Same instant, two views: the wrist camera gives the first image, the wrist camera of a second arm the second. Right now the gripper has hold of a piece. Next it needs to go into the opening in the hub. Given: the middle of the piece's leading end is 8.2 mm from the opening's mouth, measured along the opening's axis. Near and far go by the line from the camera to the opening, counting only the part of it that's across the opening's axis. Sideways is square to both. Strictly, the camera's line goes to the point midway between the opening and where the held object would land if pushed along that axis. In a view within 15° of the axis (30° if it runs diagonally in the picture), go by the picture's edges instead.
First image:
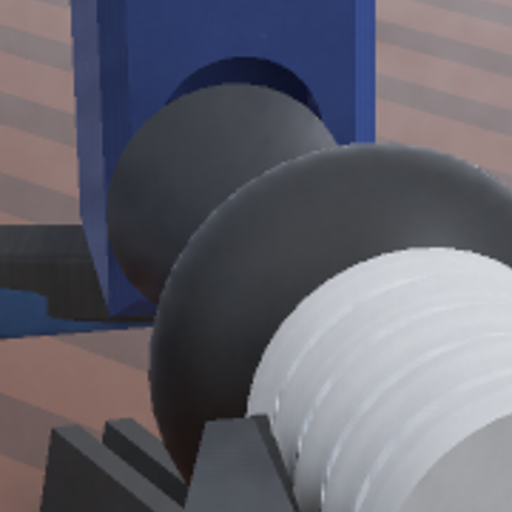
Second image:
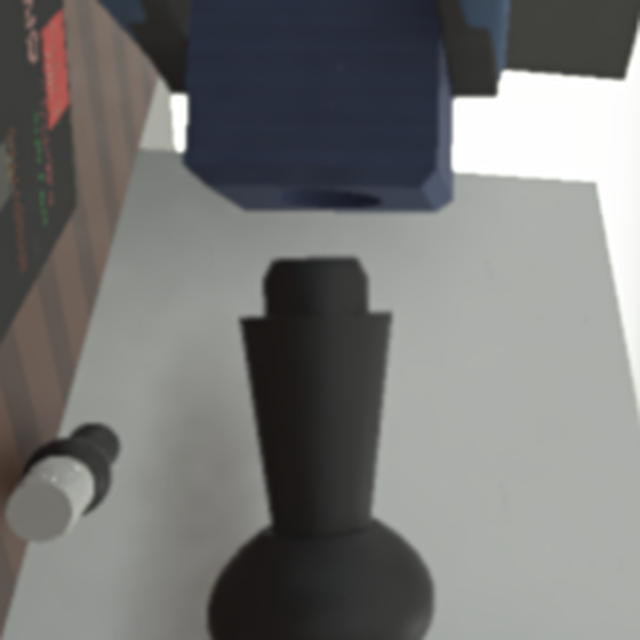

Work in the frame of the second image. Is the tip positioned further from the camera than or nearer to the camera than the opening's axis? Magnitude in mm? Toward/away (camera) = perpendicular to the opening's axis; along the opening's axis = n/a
3.7 mm nearer
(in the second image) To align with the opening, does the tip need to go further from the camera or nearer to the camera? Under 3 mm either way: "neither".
further
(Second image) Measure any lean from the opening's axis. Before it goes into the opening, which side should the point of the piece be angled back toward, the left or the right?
It should be angled back toward the right.
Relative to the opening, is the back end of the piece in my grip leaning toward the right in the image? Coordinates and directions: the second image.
Yes
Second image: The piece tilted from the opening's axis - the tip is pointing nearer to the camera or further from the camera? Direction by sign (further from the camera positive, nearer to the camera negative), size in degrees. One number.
-5
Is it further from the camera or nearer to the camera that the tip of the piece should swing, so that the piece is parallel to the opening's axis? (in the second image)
further
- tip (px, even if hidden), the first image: (205, 181)
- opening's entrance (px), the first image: (239, 138)
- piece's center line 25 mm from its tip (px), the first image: (289, 274)
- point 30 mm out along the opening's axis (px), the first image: (303, 262)
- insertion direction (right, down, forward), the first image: [-0.03, -0.41, 0.91]
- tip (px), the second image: (315, 258)
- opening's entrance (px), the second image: (329, 199)
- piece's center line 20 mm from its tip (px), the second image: (319, 418)
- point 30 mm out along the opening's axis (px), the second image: (320, 432)
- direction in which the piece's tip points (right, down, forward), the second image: [-0.03, -1.00, 0.04]
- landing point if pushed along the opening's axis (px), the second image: (318, 194)
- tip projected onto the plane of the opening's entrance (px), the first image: (191, 150)
